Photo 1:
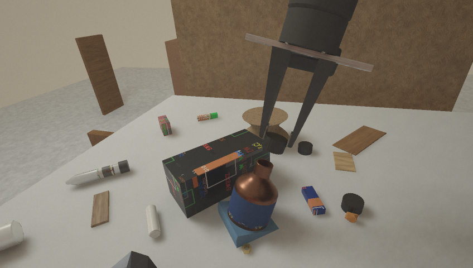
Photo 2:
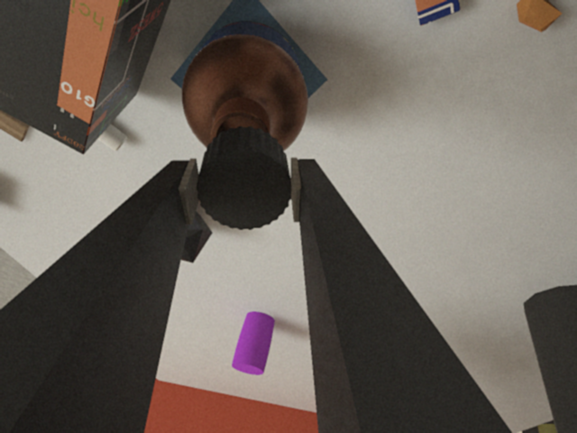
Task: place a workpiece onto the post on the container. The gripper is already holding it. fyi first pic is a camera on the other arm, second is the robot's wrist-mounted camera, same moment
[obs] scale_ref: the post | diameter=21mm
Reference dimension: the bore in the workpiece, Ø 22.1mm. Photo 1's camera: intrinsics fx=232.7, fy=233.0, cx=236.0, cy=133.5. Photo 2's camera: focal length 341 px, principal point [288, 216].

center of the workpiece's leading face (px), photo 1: [272, 148]
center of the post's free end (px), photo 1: [264, 163]
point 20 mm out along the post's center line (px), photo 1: [269, 147]
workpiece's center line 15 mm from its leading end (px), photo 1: [276, 137]
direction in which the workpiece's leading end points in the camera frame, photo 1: [-0.28, 0.89, 0.35]
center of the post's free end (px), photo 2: [240, 140]
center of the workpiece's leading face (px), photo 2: [245, 166]
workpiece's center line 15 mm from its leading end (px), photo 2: [245, 192]
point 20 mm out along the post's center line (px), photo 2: [236, 167]
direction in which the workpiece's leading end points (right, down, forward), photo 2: [-0.08, -0.60, 0.80]
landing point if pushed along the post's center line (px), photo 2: [248, 139]
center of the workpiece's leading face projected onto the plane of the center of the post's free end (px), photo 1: [267, 163]
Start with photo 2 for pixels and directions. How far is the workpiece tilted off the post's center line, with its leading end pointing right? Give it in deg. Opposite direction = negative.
-2
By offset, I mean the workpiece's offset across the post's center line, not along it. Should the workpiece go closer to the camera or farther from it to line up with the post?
Farther
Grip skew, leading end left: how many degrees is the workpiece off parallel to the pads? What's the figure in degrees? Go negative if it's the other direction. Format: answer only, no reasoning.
2
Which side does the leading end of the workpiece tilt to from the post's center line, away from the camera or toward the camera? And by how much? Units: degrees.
0°
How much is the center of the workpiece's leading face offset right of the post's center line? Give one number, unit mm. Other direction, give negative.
3
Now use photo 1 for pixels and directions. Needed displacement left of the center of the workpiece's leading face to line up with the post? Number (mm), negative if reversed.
3
